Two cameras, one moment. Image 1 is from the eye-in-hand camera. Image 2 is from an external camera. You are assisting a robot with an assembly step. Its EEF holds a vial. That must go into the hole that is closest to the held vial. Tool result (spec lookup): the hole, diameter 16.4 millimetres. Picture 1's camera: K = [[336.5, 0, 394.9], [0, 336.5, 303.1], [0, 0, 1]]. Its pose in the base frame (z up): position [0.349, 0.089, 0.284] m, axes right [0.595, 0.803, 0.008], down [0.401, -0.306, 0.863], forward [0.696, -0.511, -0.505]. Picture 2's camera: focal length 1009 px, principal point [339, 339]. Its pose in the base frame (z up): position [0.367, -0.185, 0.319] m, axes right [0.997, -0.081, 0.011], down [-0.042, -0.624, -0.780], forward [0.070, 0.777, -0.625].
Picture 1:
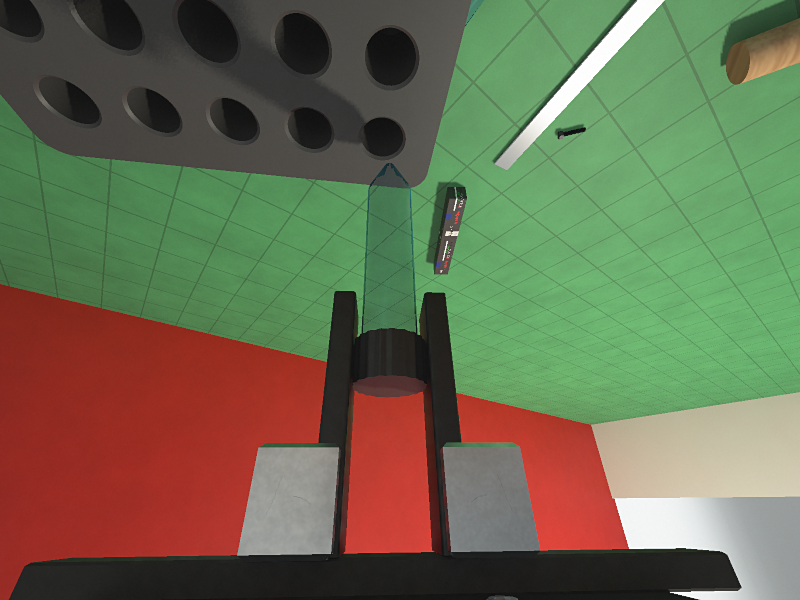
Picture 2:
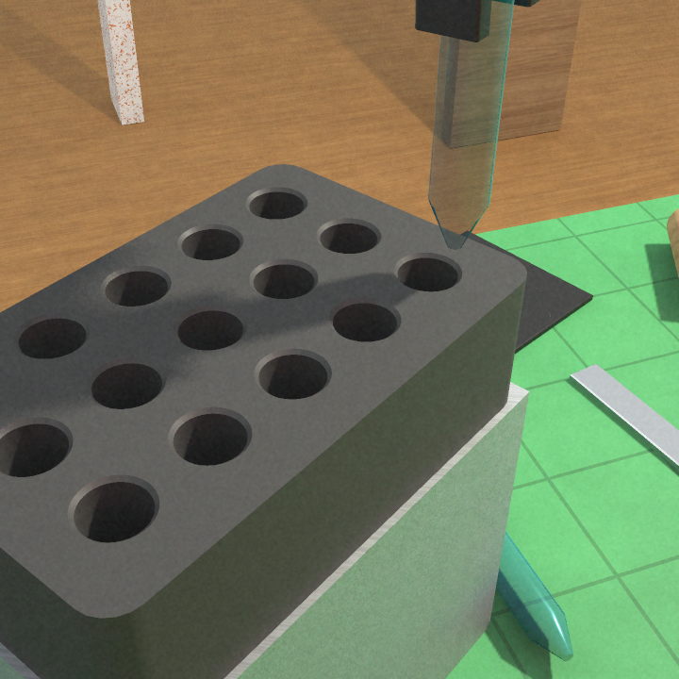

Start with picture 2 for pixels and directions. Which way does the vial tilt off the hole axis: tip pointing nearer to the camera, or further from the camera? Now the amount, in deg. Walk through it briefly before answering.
If it were straight, the vial would be seen about 57° from end-on
It's seen about 57° from end-on
Its rear end leans 57 - 57 = 0°
Final answer: 0°
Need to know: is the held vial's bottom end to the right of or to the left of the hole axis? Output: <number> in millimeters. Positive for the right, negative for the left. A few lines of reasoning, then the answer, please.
Tip at [454, 245], hole at [428, 271]
Gap along the axis ≈ 8.9 mm
Pushed straight in, it lands at [451, 273]
Its miss has a component of 23.7 px to the right
Scale that way ≈ 3.7 px/mm
Offset = 23.7 / 3.7 = 6.4 mm
Final answer: 6.4
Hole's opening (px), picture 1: [382, 139]
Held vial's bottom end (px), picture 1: [389, 167]
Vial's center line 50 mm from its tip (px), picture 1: [389, 271]
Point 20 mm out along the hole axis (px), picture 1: [381, 173]
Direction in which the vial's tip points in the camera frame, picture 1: [-0.01, -0.86, 0.50]
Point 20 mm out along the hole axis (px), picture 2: [433, 208]
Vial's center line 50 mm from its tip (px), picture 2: [472, 66]
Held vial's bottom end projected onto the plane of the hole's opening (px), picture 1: [389, 152]
